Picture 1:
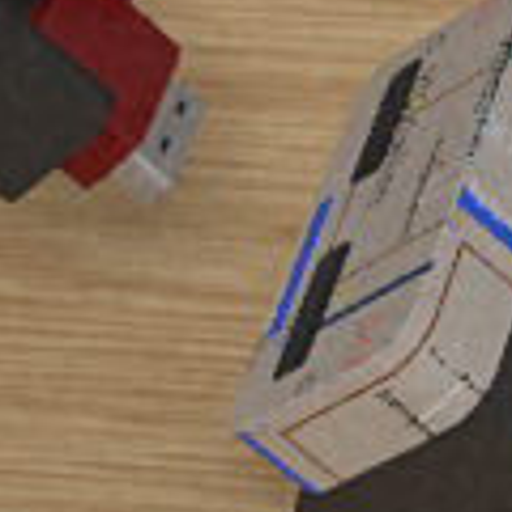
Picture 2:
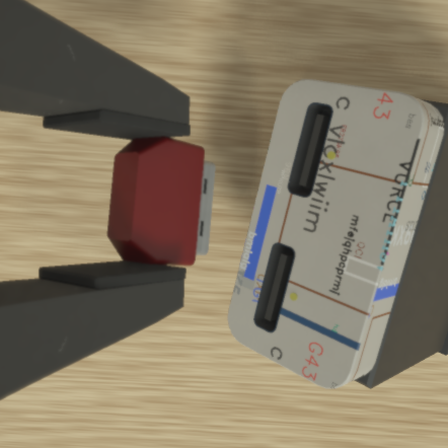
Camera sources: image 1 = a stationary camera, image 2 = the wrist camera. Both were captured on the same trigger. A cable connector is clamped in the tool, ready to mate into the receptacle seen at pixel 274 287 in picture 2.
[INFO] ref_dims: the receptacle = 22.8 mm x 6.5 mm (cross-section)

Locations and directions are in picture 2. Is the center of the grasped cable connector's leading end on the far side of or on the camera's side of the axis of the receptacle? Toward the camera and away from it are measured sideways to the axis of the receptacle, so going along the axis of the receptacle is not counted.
Far side
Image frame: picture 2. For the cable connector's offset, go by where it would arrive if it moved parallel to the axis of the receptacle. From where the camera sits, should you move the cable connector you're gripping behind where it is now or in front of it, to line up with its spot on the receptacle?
In front
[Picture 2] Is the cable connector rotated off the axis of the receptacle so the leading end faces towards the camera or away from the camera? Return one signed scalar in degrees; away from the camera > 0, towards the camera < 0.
0
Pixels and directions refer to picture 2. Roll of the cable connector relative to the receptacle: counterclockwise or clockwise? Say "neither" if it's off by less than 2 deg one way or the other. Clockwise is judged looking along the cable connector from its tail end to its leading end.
Counterclockwise
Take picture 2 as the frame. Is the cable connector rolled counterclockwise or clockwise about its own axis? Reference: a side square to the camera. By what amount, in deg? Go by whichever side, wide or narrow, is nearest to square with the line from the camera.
Counterclockwise, 5 deg
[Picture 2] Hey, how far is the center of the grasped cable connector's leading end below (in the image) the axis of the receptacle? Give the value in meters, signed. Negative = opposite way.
-0.0210
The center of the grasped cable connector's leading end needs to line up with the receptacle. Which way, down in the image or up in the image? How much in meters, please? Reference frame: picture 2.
Down, 0.0210 m
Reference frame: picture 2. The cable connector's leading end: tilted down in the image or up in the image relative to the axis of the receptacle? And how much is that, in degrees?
Down, 5 deg
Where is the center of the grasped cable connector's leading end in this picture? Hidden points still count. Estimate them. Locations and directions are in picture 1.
(176, 155)
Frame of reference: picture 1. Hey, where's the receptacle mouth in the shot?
(312, 309)
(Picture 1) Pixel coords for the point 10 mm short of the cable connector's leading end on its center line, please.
(121, 106)
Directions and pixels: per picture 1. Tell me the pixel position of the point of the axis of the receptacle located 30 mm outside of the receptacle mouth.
(140, 168)
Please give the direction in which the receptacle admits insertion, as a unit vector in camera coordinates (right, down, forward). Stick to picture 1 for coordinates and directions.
[0.71, 0.60, 0.38]
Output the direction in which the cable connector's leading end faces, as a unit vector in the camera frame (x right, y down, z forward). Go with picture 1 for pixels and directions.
[0.71, 0.64, 0.30]
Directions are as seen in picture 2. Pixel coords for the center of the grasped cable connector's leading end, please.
(202, 208)
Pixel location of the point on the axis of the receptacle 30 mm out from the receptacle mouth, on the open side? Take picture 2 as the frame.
(201, 300)
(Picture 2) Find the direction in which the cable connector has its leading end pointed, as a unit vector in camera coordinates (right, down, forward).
[0.68, 0.10, 0.72]
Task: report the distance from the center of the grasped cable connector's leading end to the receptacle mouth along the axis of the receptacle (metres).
0.0210 m
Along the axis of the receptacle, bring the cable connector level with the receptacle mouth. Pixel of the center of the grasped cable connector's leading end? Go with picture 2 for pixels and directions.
(251, 209)
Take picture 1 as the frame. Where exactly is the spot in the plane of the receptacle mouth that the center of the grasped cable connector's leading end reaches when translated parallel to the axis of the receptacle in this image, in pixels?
(291, 249)
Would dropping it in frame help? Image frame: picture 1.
Yes
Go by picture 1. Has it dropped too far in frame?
No
